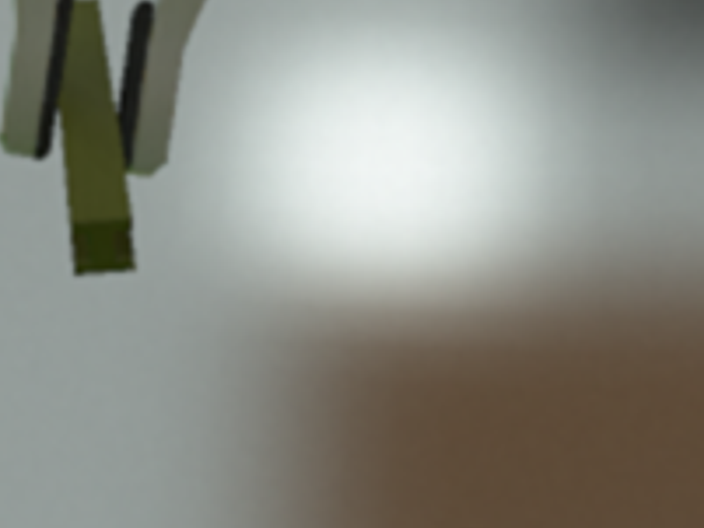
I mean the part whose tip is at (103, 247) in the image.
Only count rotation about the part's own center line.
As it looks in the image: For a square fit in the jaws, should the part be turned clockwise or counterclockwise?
Clockwise
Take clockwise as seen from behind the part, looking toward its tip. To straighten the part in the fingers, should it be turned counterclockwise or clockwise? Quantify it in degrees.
16° counterclockwise
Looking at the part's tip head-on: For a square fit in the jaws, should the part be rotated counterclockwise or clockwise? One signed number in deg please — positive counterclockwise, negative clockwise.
-16
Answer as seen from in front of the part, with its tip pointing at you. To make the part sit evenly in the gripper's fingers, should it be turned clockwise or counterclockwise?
Clockwise
